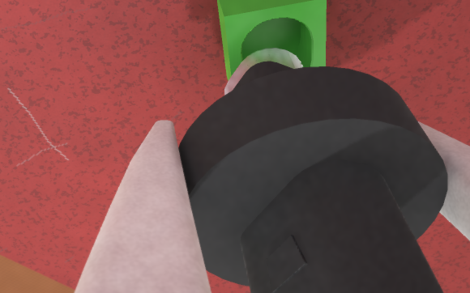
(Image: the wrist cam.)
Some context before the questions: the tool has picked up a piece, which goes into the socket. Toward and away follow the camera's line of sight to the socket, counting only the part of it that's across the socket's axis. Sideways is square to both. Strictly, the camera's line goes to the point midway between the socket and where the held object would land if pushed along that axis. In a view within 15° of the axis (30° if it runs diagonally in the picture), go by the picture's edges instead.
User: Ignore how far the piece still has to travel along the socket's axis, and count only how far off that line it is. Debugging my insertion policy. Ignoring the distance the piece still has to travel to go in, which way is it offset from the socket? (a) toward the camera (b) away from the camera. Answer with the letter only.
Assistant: b
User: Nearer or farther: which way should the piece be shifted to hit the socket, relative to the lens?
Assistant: Nearer
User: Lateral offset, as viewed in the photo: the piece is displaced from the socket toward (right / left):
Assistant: Left
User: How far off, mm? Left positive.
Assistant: 7 mm
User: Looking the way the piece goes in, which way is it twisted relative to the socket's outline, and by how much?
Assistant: Clockwise, 36°
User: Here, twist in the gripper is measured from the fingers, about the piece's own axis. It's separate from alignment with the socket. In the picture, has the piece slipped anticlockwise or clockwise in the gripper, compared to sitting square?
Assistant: clockwise
